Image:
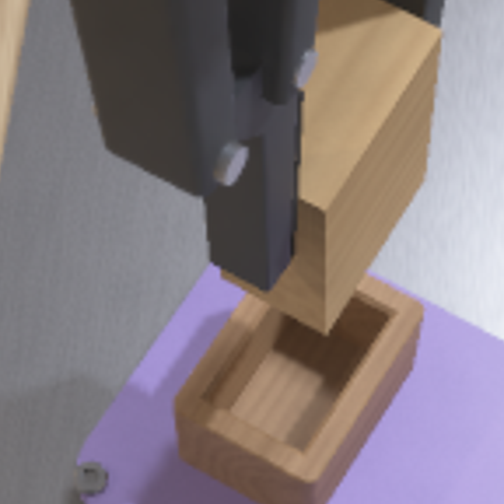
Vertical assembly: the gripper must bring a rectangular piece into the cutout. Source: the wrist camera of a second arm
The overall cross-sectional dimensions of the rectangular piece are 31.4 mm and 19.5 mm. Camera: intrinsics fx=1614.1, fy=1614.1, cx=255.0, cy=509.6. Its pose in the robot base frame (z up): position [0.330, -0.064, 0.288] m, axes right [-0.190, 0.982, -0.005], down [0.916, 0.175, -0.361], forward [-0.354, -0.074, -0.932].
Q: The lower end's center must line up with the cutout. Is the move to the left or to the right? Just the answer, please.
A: Left
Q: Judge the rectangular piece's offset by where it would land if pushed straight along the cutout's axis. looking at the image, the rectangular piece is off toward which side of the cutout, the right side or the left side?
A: the right side
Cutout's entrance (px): [299, 355]
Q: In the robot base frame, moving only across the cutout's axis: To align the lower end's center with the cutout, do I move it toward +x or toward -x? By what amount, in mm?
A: +x, 4.9 mm
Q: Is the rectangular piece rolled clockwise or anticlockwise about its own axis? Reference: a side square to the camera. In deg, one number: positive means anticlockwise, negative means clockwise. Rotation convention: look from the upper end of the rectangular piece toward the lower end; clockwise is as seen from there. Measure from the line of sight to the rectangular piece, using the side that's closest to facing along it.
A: -31
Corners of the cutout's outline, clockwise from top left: [297, 263], [391, 313], [302, 450], [206, 397]
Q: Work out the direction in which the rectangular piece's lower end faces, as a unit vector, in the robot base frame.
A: [-0.09, 0.02, -1.00]
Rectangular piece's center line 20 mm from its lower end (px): [323, 168]
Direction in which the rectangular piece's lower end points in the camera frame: [0.04, 0.28, 0.96]
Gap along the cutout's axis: 36.4 mm
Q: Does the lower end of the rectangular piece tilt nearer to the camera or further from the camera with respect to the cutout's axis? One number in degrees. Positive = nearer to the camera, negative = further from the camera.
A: -5
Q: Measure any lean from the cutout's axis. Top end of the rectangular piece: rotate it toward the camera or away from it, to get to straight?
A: Away
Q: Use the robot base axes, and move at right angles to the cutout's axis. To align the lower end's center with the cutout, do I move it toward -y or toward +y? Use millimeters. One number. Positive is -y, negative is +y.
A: 2.3
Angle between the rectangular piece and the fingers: 7°
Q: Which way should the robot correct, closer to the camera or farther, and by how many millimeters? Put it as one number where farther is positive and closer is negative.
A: -4.5 mm
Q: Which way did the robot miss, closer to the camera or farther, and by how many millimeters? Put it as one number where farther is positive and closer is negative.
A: +4.5 mm
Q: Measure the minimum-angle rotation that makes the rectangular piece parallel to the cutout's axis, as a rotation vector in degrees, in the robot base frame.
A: [-1, -5, 0]
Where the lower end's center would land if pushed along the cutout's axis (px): [317, 333]
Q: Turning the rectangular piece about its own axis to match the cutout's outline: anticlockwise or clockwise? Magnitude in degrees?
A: 0°
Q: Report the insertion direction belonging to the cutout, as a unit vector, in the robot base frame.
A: [0.00, 0.00, -1.00]
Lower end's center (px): [323, 228]
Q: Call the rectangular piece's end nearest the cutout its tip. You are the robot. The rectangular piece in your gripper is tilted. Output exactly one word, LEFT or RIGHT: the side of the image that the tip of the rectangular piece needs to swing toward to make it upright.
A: LEFT
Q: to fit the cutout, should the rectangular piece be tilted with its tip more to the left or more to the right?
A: left
